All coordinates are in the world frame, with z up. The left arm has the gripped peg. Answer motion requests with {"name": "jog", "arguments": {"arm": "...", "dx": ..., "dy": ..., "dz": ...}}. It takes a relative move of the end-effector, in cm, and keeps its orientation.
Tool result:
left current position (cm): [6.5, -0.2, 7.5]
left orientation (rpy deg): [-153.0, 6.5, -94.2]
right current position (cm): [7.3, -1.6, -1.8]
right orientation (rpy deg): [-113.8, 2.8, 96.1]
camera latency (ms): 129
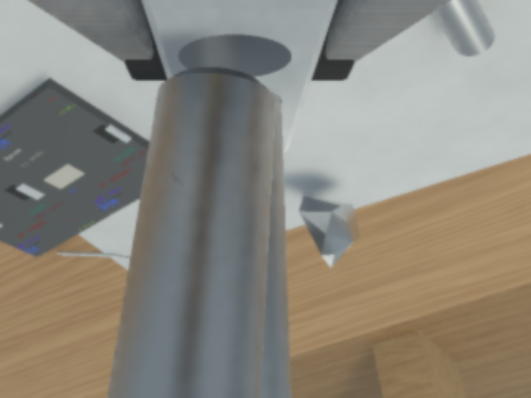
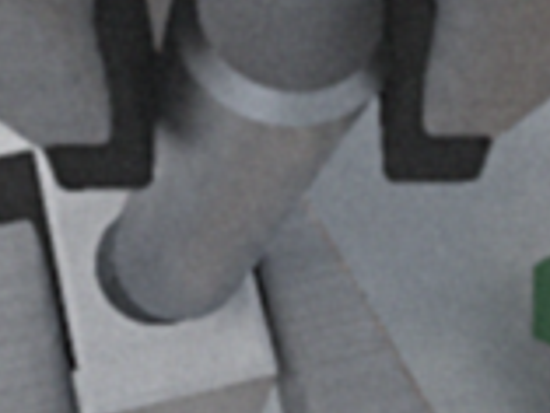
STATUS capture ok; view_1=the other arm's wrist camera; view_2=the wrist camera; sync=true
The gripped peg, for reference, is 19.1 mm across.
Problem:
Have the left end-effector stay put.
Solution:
{"name": "jog", "arguments": {"arm": "left", "dx": 0.0, "dy": 0.0, "dz": 0.0}}
